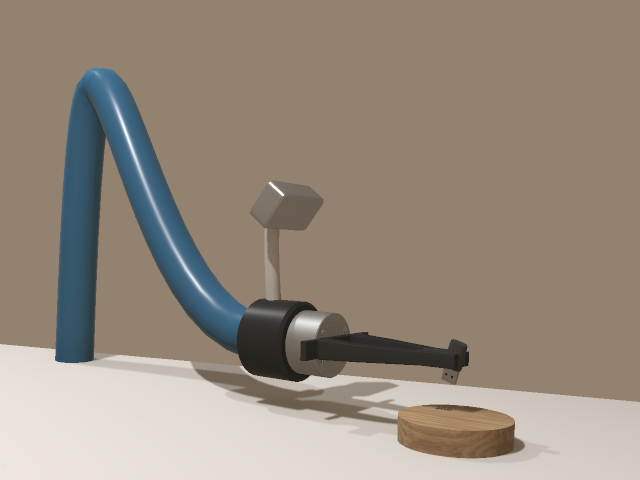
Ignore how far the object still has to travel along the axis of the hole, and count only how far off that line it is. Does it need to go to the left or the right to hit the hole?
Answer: left
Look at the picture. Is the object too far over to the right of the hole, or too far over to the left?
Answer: right
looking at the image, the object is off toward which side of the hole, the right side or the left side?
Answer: the right side
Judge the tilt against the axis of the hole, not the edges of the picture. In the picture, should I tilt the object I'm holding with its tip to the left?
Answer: No
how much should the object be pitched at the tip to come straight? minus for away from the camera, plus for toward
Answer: +13°
